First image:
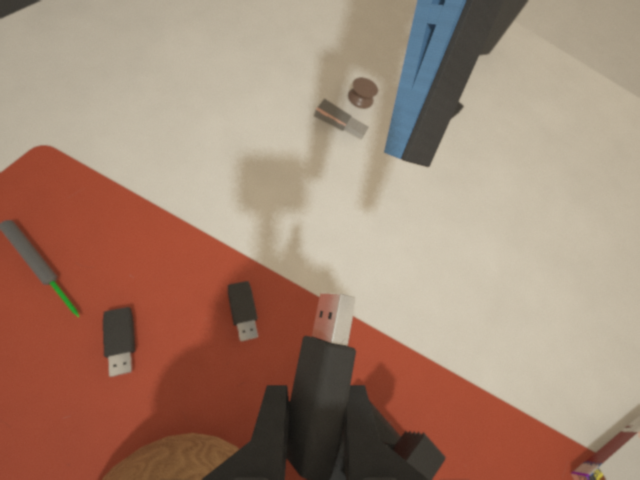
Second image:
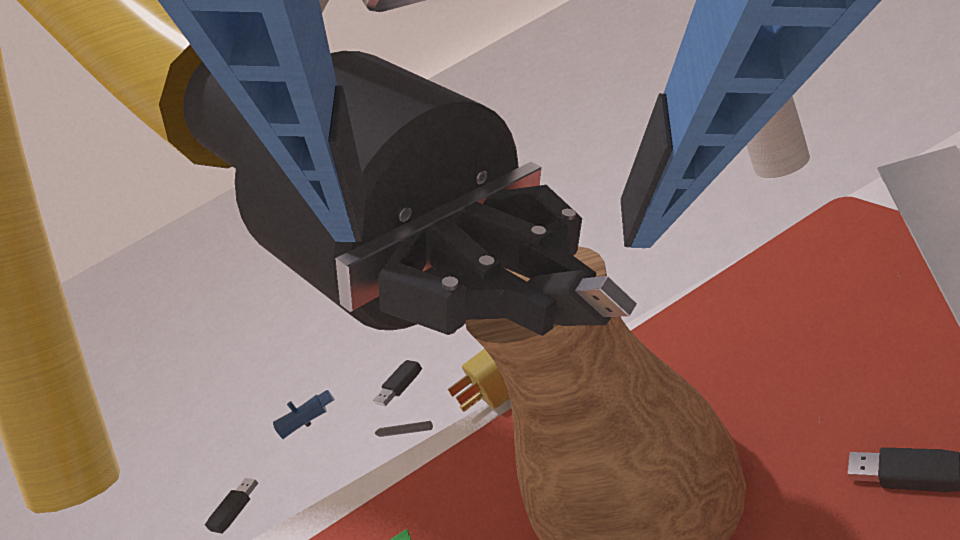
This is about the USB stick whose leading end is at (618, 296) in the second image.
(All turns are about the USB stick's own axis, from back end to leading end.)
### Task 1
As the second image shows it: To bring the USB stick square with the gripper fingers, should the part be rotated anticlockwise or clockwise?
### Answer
Clockwise

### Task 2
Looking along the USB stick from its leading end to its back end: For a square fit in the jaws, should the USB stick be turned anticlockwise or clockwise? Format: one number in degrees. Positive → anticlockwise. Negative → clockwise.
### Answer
-25

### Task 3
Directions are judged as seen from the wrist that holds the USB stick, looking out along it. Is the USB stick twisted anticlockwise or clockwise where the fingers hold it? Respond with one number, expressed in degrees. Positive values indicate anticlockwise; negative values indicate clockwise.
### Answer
-25

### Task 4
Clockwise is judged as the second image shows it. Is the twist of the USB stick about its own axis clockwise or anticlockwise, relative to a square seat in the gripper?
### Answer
Anticlockwise
